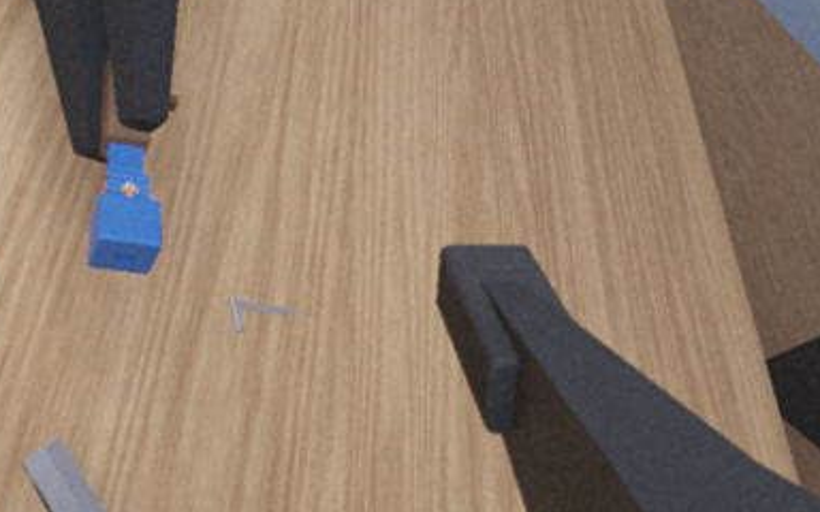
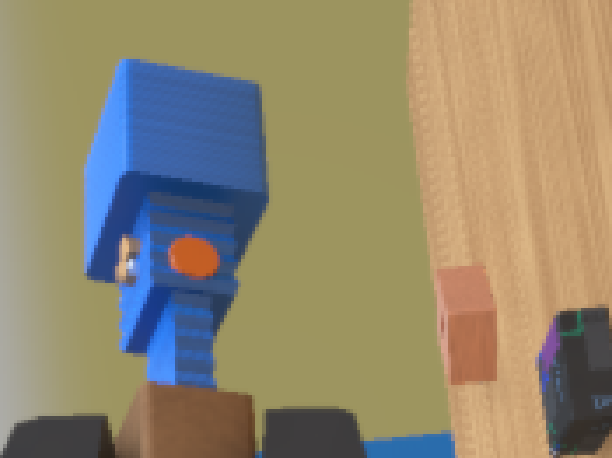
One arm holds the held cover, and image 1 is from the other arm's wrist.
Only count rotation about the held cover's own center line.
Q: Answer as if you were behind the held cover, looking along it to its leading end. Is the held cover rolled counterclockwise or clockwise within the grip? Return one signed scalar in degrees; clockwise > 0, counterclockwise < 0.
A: 23

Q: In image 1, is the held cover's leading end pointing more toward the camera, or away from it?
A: Toward

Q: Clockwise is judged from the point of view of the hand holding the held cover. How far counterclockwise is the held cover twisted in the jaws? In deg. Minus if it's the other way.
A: -23
